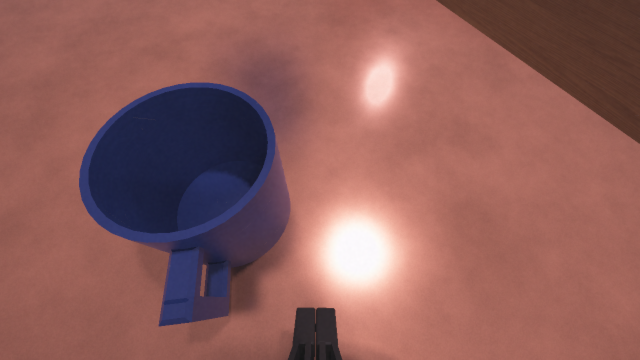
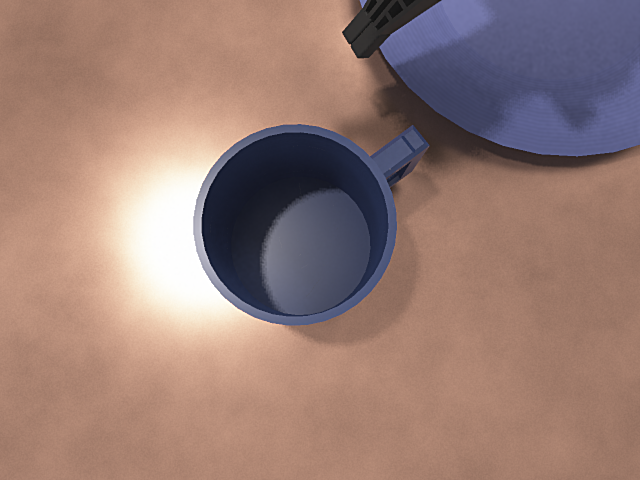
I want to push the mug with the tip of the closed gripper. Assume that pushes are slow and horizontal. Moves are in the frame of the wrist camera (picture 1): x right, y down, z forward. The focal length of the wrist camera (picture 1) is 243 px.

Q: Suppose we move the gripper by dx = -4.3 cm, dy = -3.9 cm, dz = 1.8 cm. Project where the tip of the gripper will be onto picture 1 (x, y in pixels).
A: [225, 211]

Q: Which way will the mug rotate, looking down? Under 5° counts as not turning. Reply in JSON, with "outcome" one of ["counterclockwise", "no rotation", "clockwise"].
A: {"outcome": "no rotation"}

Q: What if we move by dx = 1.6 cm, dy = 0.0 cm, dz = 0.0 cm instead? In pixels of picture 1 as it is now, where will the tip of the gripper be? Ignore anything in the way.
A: [356, 316]

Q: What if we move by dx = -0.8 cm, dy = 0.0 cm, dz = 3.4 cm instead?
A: [302, 281]

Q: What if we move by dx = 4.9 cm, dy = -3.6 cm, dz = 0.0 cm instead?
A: [439, 225]
